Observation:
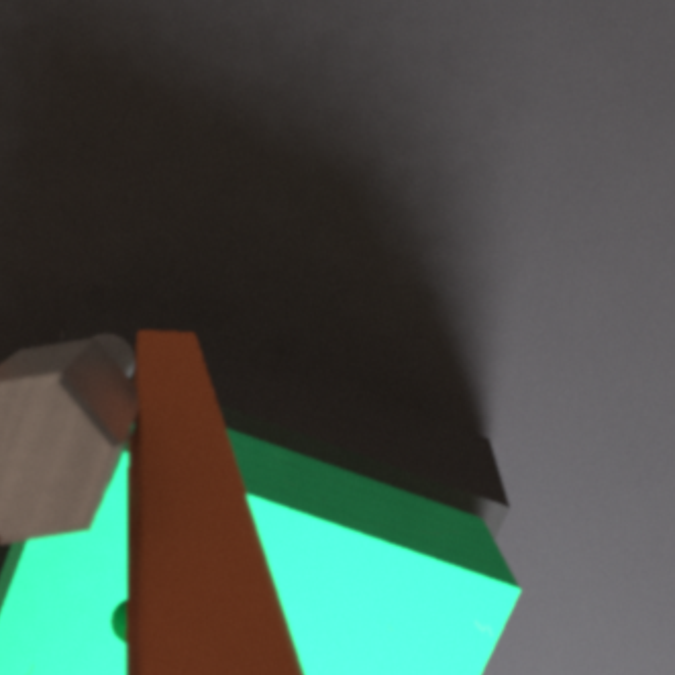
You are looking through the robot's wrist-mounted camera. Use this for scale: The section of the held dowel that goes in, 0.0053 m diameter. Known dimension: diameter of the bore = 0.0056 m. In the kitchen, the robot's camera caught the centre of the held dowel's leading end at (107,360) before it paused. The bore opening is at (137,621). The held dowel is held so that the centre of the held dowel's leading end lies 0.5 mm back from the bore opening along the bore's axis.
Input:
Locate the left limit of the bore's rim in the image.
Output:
(110,621)

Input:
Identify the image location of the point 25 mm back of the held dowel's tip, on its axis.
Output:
(84,390)

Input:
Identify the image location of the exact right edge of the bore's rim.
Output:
(165,621)

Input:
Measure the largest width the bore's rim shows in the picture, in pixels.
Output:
54 px

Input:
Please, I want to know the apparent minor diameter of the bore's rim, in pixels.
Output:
49 px

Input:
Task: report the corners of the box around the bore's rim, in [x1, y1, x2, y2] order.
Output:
[110, 596, 164, 646]

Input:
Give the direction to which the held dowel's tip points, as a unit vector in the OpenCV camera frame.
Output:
[0.01, -0.19, 0.98]

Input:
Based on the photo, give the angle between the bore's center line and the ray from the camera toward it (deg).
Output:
24.0°

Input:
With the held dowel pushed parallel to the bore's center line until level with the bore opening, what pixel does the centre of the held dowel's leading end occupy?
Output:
(107,359)

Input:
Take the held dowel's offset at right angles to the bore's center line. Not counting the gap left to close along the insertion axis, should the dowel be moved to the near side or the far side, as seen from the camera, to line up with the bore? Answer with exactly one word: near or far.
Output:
far

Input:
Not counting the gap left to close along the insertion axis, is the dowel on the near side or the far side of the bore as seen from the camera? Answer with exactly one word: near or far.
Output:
near

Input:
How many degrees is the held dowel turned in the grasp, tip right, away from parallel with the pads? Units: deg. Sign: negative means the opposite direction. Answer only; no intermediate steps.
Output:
5.5

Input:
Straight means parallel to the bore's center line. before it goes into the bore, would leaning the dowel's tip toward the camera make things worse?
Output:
no

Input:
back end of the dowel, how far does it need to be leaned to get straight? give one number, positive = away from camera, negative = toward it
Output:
+9.8°

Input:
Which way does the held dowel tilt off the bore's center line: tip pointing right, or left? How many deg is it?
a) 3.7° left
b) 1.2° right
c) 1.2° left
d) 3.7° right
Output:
d

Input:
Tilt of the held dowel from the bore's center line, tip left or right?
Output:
right
